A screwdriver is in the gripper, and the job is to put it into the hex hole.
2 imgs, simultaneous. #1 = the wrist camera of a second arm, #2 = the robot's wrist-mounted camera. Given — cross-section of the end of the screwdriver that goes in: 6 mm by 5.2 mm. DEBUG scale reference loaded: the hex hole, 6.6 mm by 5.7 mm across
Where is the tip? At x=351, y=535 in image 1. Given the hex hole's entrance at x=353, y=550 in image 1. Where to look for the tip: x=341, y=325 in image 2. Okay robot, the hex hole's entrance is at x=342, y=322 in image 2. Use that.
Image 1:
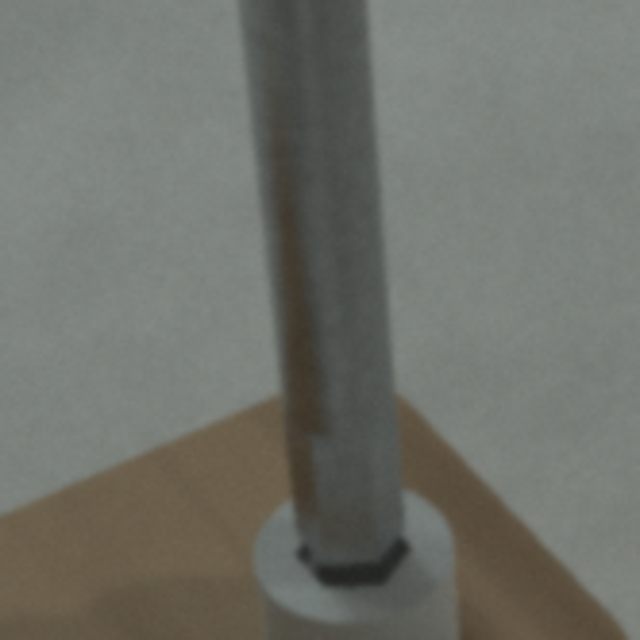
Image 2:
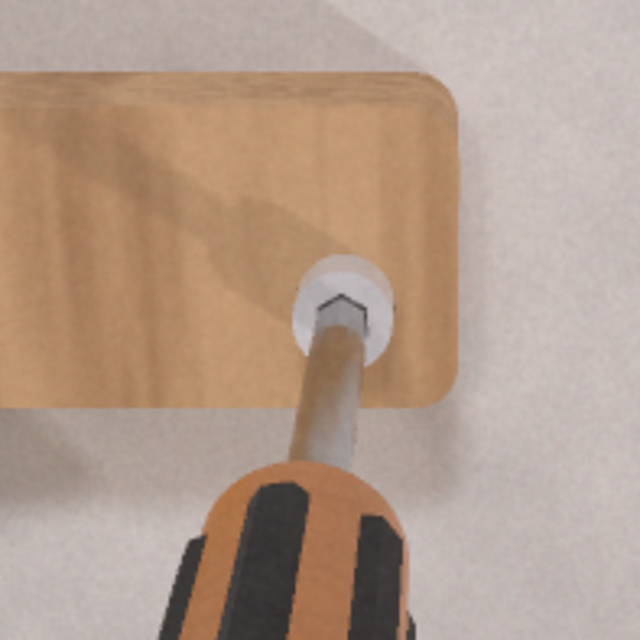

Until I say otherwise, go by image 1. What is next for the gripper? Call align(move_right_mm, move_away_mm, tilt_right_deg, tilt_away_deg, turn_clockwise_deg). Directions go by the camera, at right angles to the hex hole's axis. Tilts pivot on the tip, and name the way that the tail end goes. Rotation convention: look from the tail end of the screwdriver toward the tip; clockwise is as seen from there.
align(0.0, -0.1, 0, 0, 0)
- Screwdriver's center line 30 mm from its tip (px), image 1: x=309, y=81
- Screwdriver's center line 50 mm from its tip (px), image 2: x=315, y=490
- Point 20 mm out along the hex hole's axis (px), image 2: x=333, y=379
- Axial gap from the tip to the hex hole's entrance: 1.2 mm
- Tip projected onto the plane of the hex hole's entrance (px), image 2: x=342, y=321
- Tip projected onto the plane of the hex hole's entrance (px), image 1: x=352, y=550
